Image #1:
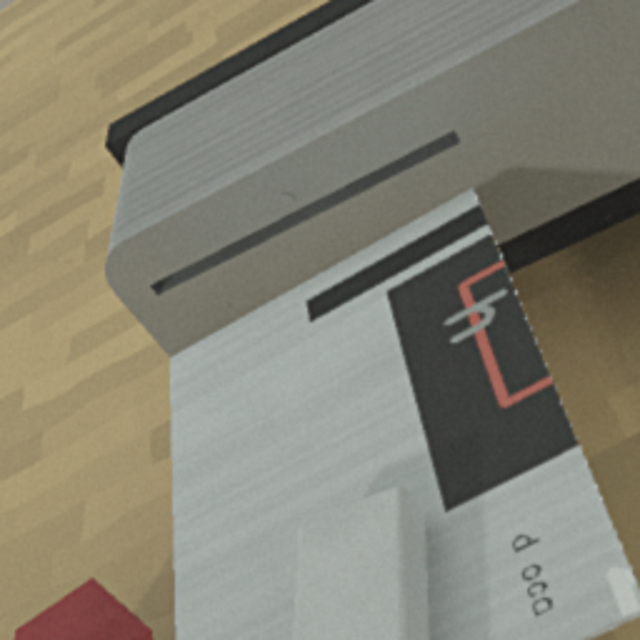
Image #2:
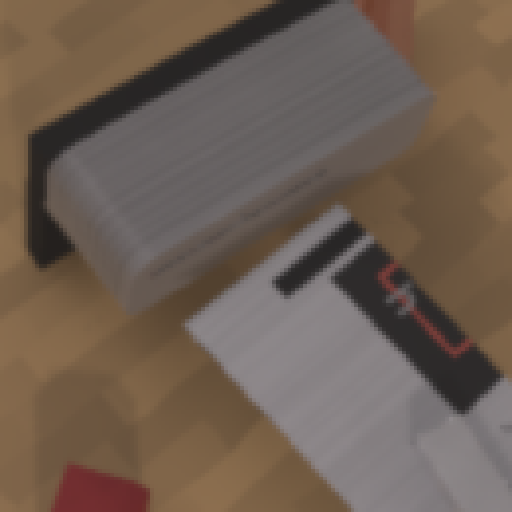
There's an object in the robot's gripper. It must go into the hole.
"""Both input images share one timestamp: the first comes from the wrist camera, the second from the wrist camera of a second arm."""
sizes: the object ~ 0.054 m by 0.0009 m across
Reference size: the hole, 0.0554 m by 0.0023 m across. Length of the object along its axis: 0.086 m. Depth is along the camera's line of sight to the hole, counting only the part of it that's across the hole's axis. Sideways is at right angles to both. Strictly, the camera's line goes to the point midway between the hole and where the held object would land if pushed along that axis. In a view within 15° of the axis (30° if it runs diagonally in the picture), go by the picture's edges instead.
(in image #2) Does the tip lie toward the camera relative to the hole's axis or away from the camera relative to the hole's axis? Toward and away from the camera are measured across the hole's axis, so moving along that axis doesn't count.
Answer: away

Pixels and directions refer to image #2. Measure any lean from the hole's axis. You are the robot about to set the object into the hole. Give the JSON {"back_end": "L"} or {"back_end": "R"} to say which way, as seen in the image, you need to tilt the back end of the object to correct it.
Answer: {"back_end": "L"}

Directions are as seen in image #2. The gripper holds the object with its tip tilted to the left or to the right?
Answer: The tip is tilted to the left.

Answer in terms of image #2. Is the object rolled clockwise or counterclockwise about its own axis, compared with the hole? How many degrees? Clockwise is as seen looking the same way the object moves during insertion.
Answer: 0.0°
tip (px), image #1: [318, 277]
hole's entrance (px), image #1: [299, 216]
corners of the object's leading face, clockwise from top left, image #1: [176, 353], [464, 192], [466, 196], [180, 357]
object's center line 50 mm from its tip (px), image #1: [359, 491]
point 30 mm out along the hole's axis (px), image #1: [300, 334]
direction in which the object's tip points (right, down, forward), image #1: [-0.14, -0.62, 0.77]
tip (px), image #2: [263, 262]
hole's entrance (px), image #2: [240, 222]
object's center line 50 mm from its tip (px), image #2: [401, 409]
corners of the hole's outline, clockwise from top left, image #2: [150, 274], [326, 168], [324, 173], [149, 278]
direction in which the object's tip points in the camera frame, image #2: [-0.64, -0.74, 0.23]
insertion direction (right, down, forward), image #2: [-0.55, -0.80, 0.24]
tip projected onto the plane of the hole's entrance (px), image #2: [238, 231]
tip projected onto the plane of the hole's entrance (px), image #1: [317, 239]

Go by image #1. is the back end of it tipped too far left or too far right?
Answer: right

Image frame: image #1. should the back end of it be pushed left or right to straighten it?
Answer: left
